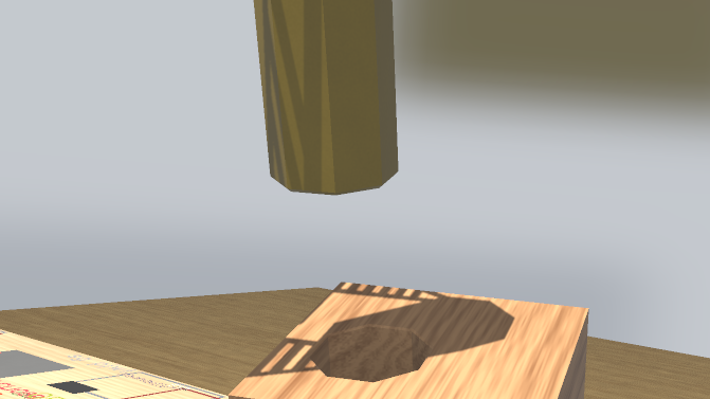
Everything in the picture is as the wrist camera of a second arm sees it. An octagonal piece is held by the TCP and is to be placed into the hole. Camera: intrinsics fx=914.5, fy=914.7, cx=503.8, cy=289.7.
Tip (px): [335, 177]
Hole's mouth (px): [371, 351]
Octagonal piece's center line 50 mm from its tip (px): [324, 15]
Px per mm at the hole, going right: 2.9
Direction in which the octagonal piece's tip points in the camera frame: [-0.01, 0.91, 0.41]
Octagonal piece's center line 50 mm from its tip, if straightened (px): [324, 15]
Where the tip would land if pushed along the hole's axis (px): [346, 344]
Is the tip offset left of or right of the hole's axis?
Left
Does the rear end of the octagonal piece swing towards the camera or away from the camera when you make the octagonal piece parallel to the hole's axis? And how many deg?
0°
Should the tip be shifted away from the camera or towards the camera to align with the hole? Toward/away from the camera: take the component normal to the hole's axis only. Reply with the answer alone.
Towards
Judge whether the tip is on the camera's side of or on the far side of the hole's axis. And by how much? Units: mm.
Far side, 6.1 mm
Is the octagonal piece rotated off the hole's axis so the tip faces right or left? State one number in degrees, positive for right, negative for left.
0
